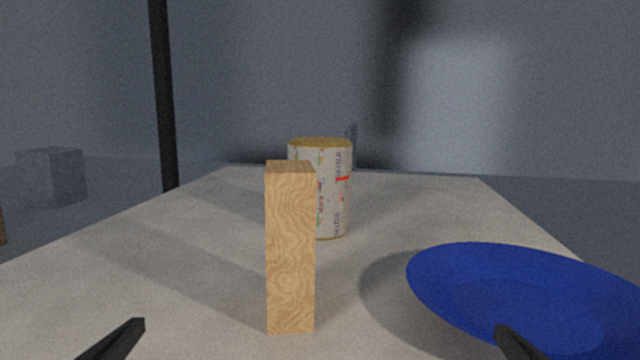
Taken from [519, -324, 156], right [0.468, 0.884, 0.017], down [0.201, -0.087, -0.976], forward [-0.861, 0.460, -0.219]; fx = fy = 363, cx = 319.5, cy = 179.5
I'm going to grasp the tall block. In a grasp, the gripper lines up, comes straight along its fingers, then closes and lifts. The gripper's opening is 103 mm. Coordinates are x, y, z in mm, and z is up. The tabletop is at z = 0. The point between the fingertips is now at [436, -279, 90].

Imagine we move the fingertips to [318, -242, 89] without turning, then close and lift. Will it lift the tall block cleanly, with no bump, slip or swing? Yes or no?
No

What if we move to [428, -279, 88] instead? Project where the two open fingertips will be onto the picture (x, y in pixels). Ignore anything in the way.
[144, 317] and [472, 324]
